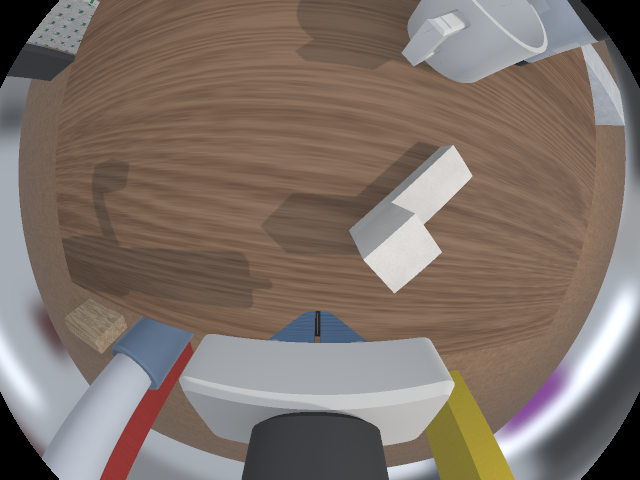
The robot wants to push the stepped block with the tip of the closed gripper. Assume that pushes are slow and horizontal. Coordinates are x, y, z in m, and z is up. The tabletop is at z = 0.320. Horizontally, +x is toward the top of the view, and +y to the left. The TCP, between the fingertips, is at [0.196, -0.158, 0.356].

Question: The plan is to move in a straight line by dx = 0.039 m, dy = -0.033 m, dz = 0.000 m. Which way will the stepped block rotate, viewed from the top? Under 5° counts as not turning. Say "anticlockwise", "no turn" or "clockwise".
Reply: no turn

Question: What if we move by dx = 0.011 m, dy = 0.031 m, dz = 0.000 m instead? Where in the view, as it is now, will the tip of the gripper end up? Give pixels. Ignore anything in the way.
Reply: [267, 298]
